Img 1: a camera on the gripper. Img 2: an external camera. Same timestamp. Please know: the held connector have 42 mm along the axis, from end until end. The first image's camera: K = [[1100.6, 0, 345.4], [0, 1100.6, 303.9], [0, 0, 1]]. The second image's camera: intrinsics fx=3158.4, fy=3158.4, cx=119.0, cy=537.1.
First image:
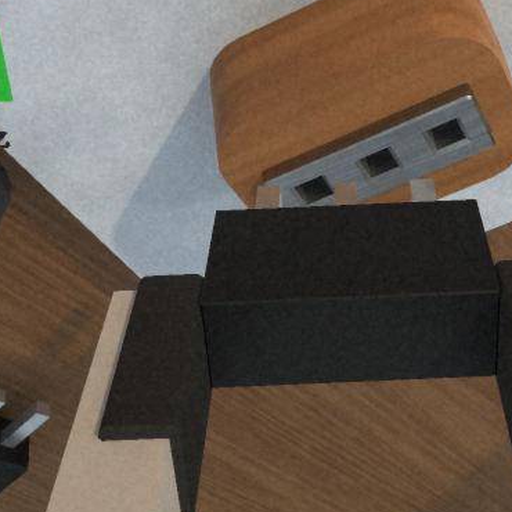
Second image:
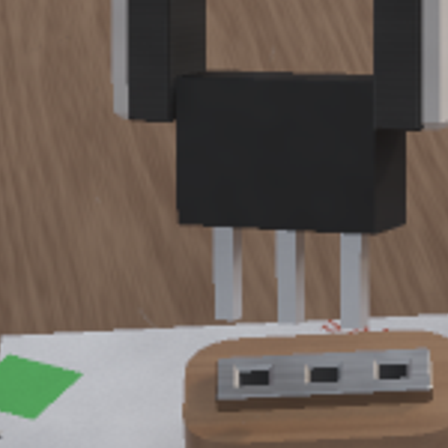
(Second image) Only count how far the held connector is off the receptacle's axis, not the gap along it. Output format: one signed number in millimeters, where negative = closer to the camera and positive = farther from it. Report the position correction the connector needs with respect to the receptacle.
-5
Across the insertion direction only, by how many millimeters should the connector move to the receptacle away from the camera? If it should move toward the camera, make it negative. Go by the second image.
-5 mm
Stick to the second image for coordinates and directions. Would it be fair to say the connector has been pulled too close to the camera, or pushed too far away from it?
pushed
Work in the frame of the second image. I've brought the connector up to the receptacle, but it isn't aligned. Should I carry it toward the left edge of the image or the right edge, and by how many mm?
The right edge, 5 mm
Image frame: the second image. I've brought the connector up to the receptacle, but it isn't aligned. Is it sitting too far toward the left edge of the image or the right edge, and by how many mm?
The left edge, 5 mm
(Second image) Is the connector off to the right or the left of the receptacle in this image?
The left
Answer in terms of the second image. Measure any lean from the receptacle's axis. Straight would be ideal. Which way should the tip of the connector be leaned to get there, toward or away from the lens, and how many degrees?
Away from the lens, 21.7°
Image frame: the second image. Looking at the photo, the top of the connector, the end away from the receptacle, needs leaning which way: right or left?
left
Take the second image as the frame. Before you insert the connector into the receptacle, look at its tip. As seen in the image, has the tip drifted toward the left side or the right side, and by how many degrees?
The left side, 3.3 degrees
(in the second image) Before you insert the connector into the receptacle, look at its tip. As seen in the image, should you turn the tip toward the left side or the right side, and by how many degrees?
The right side, 3.3 degrees
